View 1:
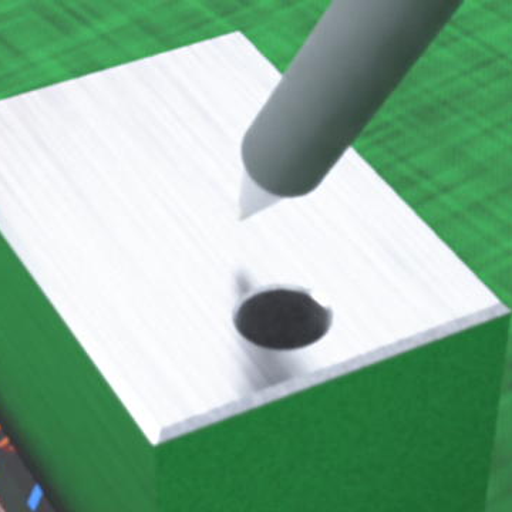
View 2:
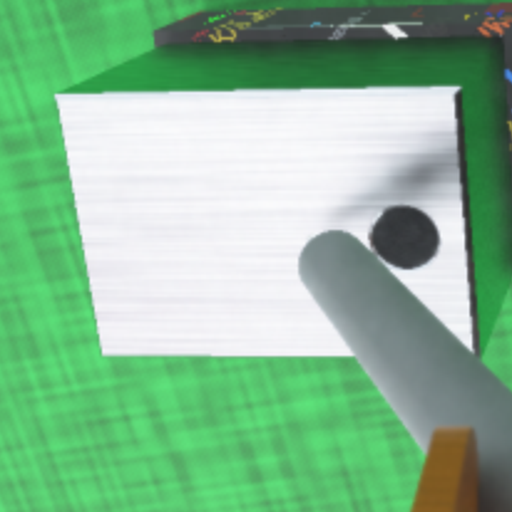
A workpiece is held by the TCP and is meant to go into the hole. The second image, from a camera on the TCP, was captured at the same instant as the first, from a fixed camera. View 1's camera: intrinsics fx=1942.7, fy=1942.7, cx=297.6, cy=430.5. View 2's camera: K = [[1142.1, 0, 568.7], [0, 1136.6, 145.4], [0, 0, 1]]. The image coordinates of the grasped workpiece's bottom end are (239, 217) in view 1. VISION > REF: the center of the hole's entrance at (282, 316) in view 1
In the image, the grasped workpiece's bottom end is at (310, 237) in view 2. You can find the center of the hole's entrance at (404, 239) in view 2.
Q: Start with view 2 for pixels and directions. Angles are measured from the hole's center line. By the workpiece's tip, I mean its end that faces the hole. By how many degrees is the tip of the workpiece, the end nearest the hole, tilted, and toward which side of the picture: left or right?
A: 30° to the left
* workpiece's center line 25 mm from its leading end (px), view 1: (304, 127)
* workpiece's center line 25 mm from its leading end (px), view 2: (344, 277)
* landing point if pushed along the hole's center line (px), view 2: (318, 228)
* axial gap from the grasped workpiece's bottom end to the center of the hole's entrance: 4.2 mm
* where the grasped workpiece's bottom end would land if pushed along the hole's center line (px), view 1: (239, 243)
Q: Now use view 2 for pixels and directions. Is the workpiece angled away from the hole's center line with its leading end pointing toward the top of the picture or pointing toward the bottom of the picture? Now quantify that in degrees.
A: 6° down
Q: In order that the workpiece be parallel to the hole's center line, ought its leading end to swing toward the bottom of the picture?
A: no
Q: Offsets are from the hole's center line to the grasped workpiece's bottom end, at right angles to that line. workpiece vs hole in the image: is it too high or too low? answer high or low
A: high
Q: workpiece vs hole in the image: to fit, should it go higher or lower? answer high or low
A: low
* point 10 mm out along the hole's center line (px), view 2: (389, 261)
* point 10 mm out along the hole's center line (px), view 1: (284, 254)
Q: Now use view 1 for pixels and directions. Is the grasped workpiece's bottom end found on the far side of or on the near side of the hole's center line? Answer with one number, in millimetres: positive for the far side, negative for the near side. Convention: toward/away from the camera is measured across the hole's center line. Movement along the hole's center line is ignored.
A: 14.3
